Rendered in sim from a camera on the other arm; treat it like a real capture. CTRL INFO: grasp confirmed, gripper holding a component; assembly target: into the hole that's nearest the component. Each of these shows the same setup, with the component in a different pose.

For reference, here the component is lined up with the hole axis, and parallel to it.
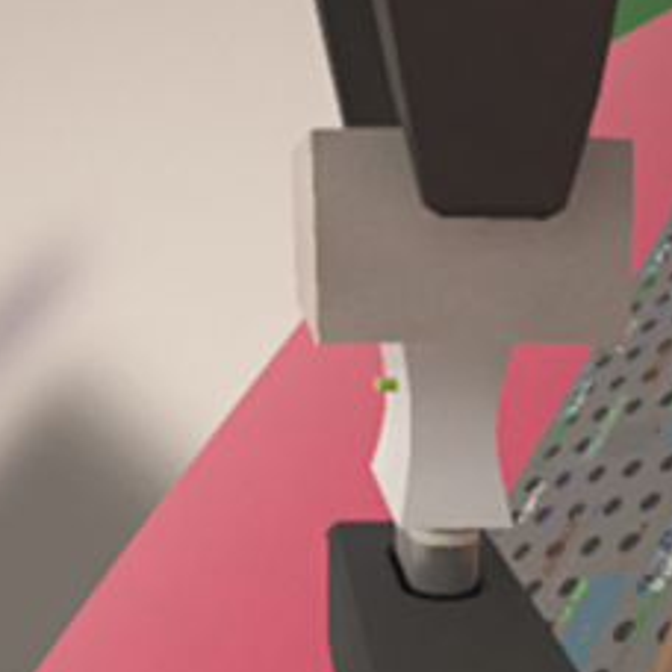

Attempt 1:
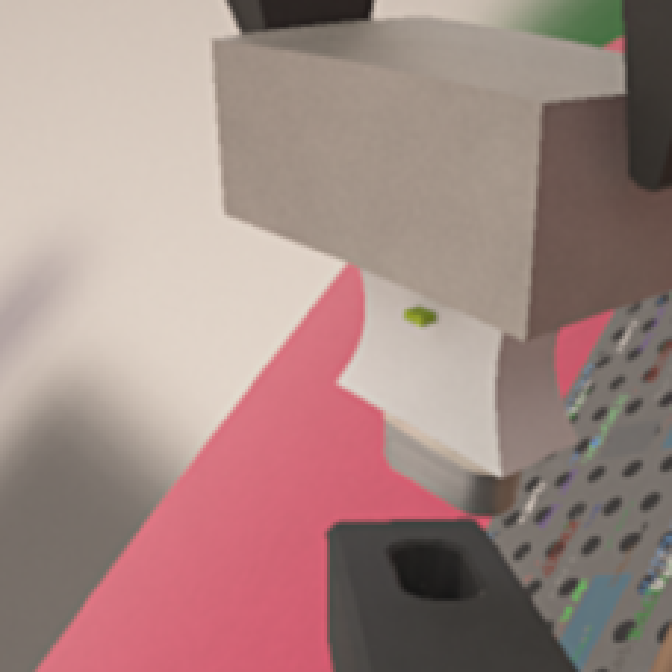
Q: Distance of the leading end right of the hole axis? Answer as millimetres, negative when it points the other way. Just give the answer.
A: 2.0
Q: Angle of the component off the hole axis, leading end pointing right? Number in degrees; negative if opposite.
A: -2
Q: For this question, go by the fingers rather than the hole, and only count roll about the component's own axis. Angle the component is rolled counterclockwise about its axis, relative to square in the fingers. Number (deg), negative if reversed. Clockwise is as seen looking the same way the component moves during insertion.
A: -3
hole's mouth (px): [434, 567]
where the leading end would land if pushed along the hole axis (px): [446, 567]

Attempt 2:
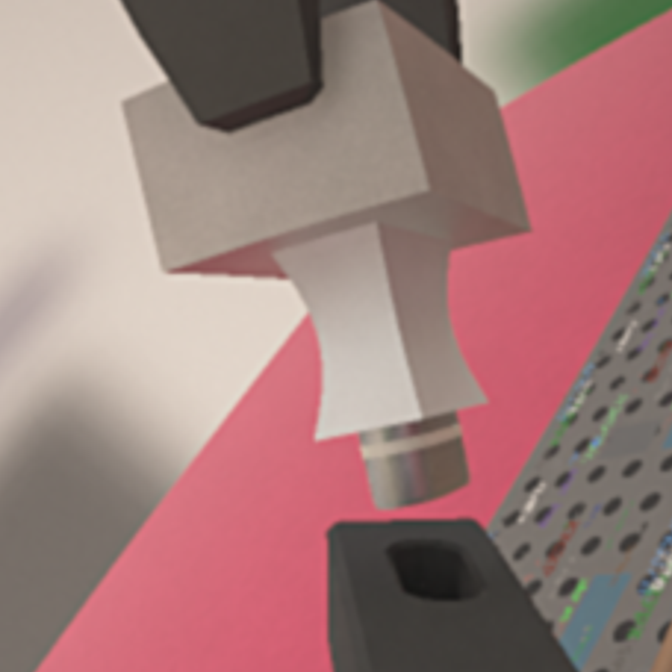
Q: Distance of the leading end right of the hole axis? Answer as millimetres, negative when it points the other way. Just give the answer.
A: -1.7
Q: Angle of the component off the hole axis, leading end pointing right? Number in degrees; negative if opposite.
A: 13
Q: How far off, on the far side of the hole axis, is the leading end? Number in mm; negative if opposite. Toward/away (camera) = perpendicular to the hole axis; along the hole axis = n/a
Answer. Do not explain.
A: -1.4
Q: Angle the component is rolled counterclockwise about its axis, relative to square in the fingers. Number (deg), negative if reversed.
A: 0
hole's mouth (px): [434, 567]
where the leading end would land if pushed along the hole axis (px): [423, 570]

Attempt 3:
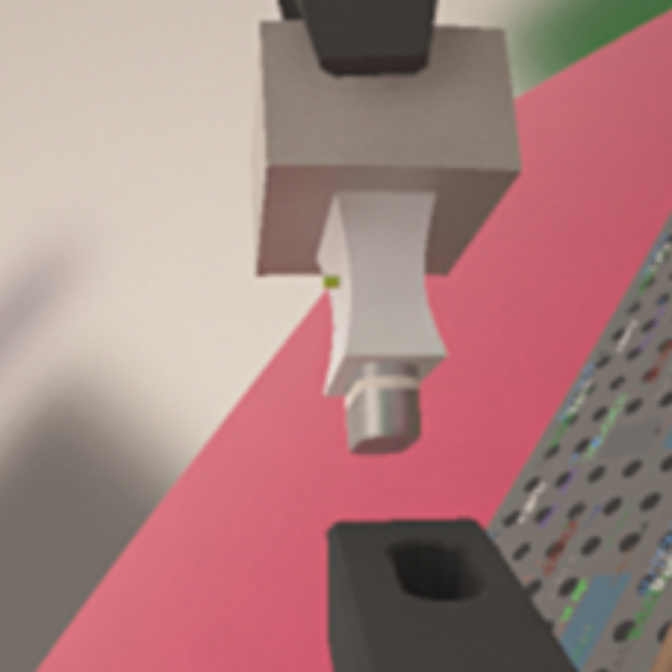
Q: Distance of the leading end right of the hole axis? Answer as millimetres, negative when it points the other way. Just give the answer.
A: -8.8
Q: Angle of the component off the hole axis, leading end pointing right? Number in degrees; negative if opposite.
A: 3
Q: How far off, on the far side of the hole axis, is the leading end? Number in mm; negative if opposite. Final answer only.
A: 18.3
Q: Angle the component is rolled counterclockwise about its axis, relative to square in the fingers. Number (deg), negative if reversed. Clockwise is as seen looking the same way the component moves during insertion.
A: 7
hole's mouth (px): [434, 567]
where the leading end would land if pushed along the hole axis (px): [383, 531]

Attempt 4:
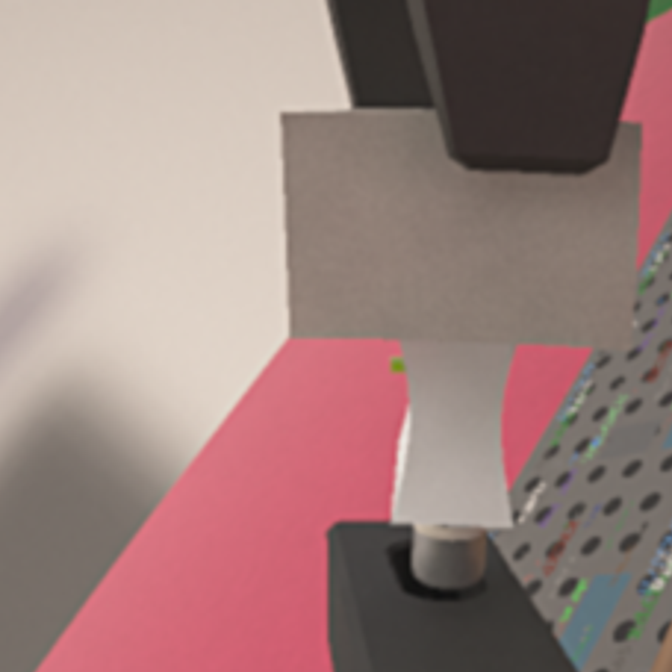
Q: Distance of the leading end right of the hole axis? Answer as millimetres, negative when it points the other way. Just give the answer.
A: 2.1
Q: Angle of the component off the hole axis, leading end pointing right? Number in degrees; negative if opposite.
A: -1
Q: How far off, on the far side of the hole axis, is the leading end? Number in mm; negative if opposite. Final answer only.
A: -5.1
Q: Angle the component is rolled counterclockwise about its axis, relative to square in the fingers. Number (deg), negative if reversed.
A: -10
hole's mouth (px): [434, 567]
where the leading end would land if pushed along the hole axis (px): [446, 579]

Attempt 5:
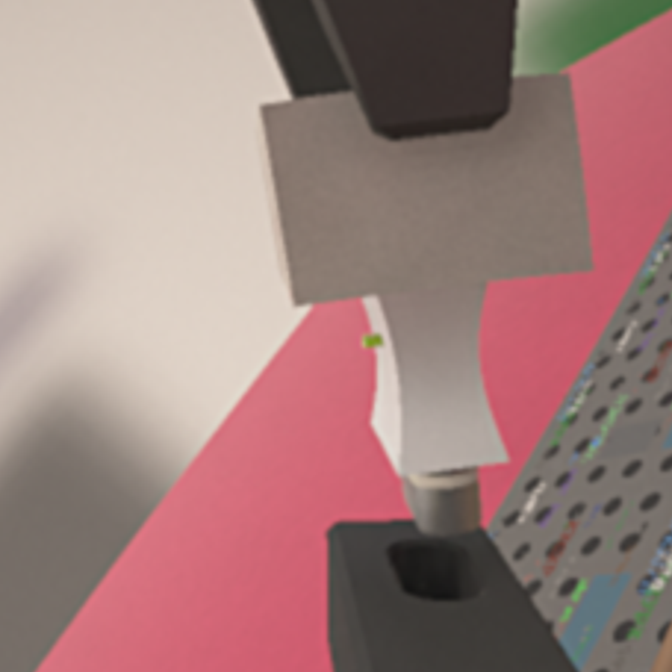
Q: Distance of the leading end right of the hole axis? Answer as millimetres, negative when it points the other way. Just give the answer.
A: 1.0
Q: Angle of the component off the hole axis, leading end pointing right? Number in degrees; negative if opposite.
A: 7
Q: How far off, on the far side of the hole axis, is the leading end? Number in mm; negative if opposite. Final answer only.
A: 7.6
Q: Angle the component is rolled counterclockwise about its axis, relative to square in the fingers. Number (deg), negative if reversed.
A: 0
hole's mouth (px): [434, 567]
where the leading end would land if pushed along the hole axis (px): [440, 552]

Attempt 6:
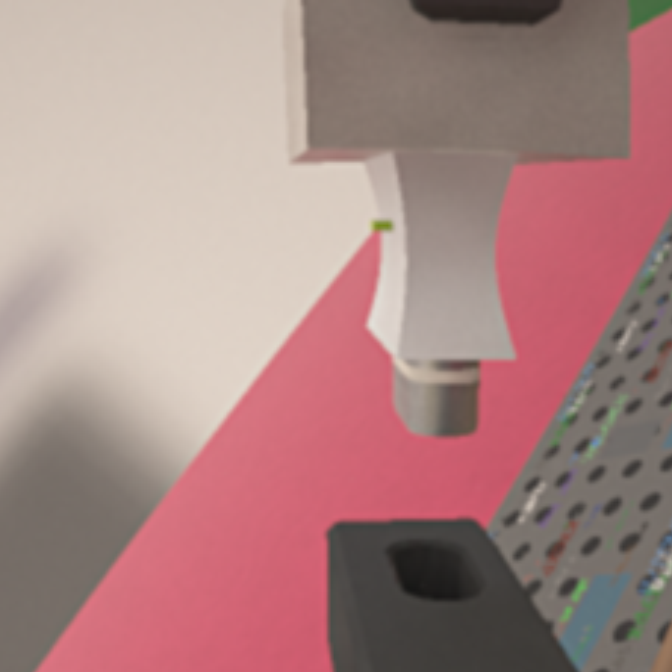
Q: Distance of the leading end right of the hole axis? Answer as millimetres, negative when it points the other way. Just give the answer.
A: -0.5
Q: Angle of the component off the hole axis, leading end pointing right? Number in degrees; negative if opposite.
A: 0
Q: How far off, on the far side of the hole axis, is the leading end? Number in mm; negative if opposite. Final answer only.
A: -0.1
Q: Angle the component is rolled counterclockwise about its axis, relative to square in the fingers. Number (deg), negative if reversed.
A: 0
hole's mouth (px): [434, 567]
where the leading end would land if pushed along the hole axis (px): [431, 567]

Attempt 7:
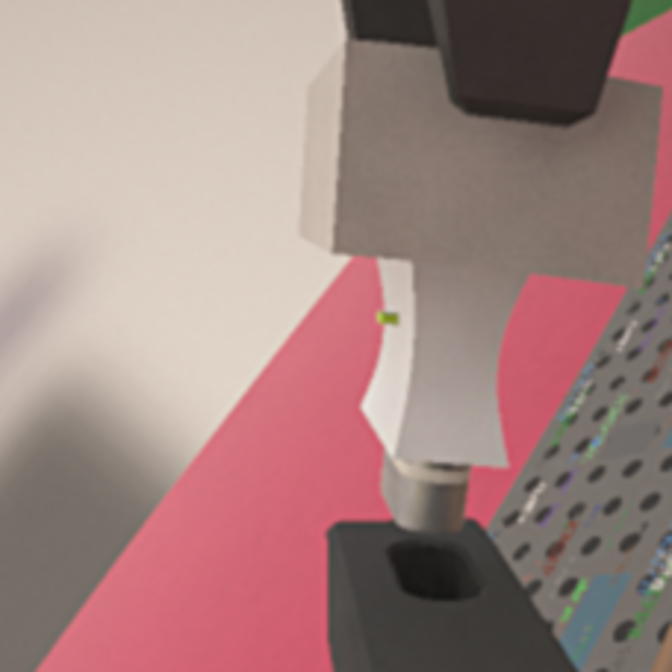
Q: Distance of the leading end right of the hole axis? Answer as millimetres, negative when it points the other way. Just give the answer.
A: -2.6
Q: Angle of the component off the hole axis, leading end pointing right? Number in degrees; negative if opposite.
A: -5
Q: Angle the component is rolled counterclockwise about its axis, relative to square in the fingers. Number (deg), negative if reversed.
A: 0
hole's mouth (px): [434, 567]
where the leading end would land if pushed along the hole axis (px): [418, 567]
